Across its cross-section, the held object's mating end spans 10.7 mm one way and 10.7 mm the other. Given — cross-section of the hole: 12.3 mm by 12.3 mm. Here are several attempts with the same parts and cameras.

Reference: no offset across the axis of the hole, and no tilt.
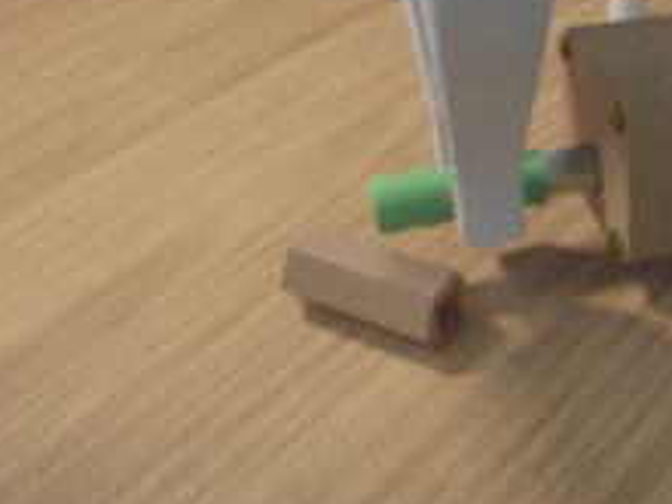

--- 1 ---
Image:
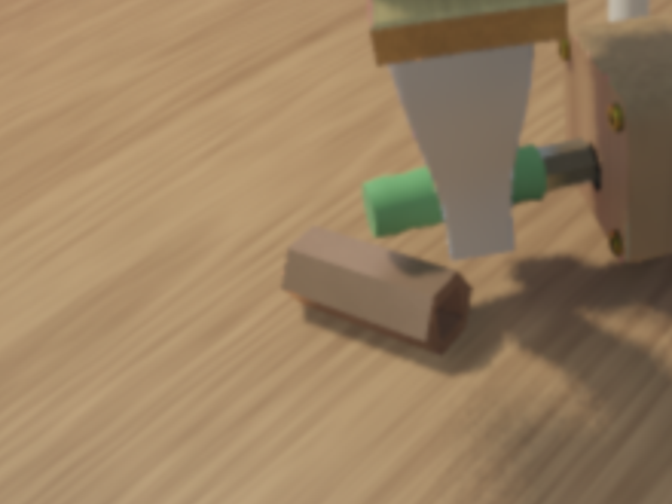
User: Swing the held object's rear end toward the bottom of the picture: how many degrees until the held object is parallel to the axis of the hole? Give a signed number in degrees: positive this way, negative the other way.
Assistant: -2.4

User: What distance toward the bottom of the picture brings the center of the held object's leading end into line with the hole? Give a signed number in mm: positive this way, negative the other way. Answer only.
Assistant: 1.8

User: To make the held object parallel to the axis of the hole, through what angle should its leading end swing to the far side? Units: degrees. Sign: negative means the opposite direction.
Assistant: -7.6
